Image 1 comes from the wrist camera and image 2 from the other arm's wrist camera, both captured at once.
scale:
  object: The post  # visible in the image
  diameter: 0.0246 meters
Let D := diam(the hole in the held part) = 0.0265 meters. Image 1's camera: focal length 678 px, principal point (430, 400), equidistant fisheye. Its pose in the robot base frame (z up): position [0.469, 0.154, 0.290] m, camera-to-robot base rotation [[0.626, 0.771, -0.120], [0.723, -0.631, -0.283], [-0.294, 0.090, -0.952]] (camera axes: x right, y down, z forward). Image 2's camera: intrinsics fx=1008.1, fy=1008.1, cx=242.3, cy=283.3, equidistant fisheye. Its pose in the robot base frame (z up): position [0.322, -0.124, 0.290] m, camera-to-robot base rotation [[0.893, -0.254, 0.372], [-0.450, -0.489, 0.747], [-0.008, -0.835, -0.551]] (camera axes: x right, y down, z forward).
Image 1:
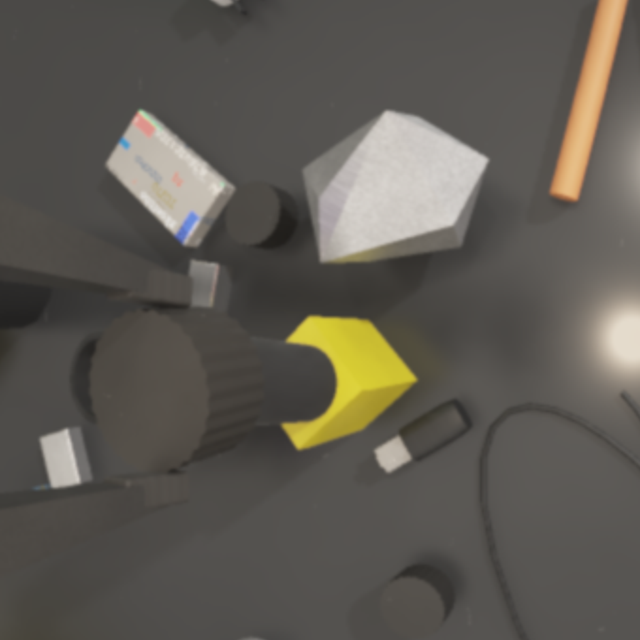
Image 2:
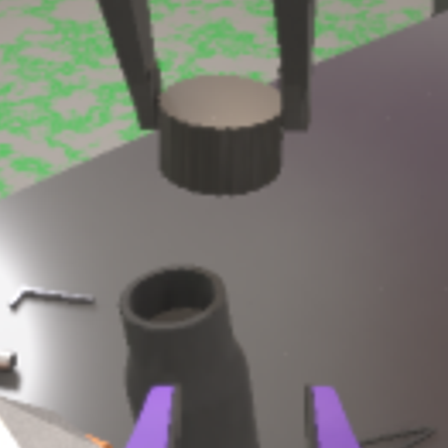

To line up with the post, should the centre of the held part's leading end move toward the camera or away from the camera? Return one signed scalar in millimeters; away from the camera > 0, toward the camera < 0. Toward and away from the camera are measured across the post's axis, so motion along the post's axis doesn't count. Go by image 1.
43.9

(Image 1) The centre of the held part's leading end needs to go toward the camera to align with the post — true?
No

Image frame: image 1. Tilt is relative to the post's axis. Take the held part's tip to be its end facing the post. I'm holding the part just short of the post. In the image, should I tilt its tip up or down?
Down

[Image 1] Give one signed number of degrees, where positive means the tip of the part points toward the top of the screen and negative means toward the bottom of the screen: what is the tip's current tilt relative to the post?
8
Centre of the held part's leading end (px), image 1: (202, 380)
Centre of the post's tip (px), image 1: (97, 377)
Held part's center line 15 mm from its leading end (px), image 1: (156, 390)
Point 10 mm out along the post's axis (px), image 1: (68, 376)
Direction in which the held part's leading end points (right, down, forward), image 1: [0.32, -0.14, 0.94]
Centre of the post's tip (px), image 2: (171, 295)
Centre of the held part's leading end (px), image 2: (219, 165)
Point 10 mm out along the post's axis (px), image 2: (165, 259)
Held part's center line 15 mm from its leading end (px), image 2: (221, 112)
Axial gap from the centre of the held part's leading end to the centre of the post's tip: 8.3 mm
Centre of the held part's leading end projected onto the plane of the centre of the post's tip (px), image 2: (223, 193)
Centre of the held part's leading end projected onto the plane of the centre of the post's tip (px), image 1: (227, 381)
